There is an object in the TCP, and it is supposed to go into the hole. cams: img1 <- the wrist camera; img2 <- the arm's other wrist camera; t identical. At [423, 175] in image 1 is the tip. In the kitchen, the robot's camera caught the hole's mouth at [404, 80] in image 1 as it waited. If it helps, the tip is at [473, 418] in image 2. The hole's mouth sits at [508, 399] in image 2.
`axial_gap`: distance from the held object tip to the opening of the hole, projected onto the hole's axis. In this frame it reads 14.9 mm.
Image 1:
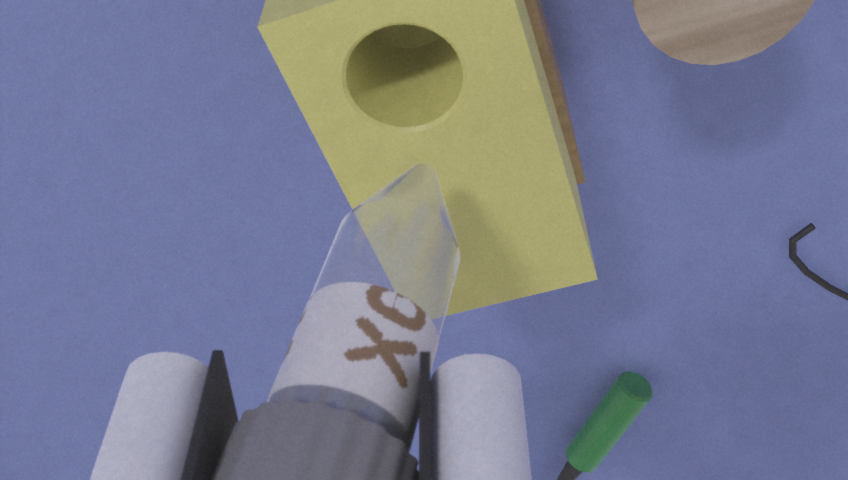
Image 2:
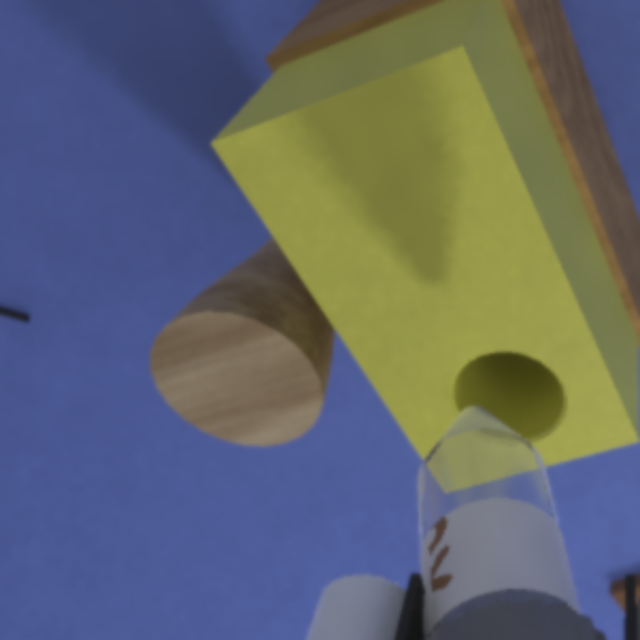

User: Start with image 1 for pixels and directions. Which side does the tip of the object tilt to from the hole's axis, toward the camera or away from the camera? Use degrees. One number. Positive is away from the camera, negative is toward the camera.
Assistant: -5
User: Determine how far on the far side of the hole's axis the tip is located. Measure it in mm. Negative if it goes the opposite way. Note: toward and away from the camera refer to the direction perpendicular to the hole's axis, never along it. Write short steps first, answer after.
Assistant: Image 1: tip at [423, 175], hole at [404, 80]
Image 2: tip at [473, 418], hole at [508, 399]
Let g be the gap along the axis, d the offset away from image 1's camera, and s the offset to the right in image 1
s ≈ 3.3 mm
In image 1 it looks 14.3 mm out along the axis: 0.51 g + 0.86 d - 0.02 s = 14.3
In image 2 it looks 3.7 mm out along the axis: 0.62 g - 0.77 d + 0.15 s = 3.7
Solving: g = 14.9 mm, d = 7.9 mm
Answer: 7.9
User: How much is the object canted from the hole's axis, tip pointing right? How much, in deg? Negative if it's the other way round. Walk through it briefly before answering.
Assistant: Tip at [423, 175]
50 mm back along its center line: [327, 456]
If it were straight, that would be at [422, 447]
The difference has a component of 95.6 px left
At about 8.89 px/mm, that's 95.6 / 8.89 = 10.8 mm
Its tail end leans asin(10.8 / 50) = 12° that way, so its tip points right
Answer: 12
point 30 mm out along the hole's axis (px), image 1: [400, 195]
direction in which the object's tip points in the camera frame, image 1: [0.22, -0.70, 0.68]
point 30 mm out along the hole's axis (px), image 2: [487, 525]
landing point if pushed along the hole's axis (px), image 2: [485, 361]
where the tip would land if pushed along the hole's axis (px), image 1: [423, 121]
